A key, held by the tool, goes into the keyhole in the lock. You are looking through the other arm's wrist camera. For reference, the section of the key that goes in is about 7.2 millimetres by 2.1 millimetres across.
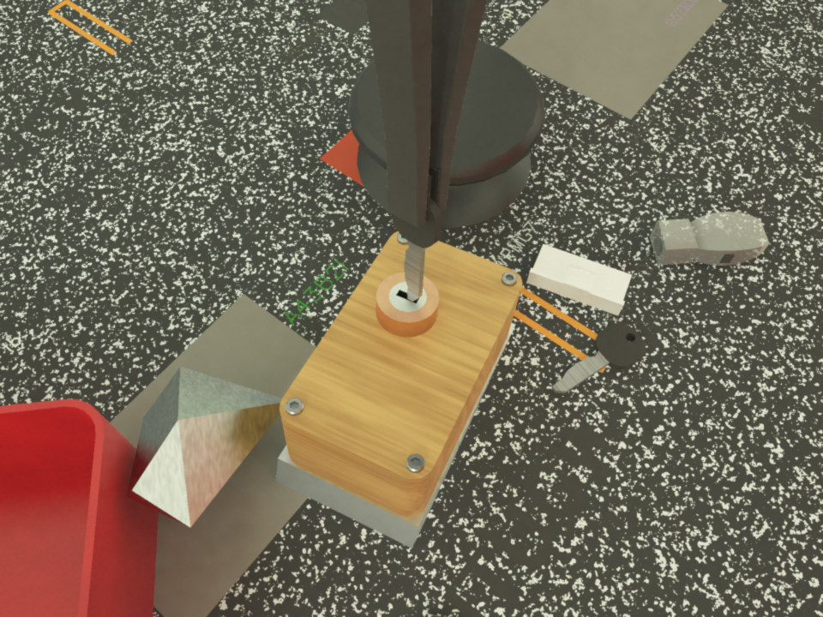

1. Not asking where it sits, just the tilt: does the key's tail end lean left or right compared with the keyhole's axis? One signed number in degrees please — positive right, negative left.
-1

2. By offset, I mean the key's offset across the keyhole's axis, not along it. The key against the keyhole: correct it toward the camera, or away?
away

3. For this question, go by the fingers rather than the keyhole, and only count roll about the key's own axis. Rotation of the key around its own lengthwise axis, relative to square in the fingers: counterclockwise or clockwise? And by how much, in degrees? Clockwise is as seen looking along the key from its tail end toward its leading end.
Counterclockwise, 1°

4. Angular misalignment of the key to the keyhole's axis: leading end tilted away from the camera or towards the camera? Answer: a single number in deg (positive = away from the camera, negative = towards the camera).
-11

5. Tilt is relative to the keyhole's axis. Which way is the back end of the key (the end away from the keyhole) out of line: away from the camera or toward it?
Away from the camera

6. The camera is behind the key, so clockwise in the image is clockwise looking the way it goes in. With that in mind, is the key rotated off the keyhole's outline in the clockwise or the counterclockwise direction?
It's rotated off in the clockwise direction.
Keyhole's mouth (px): (407, 296)
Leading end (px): (411, 298)
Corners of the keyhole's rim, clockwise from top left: (399, 289), (419, 297), (416, 303), (395, 295)
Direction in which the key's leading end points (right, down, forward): [-0.04, 0.74, 0.68]
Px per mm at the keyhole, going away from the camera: 2.3

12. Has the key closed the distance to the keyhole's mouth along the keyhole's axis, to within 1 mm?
Yes
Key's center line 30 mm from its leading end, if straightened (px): (416, 242)
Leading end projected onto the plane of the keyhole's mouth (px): (411, 299)
